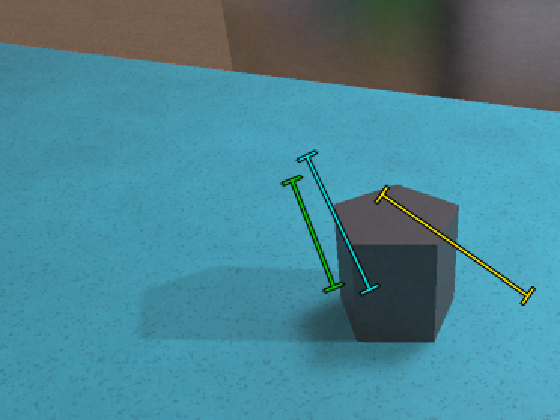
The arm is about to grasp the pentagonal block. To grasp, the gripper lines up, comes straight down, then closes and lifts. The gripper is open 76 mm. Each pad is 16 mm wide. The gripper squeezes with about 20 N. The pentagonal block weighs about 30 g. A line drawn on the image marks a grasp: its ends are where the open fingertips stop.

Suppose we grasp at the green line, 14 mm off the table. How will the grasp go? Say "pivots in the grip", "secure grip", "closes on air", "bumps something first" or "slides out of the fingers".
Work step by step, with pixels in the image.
Open fingertips: [291, 180] and [333, 287]
Way in: a finger hits the pentagonal block at [342, 225].
Answer: bumps something first
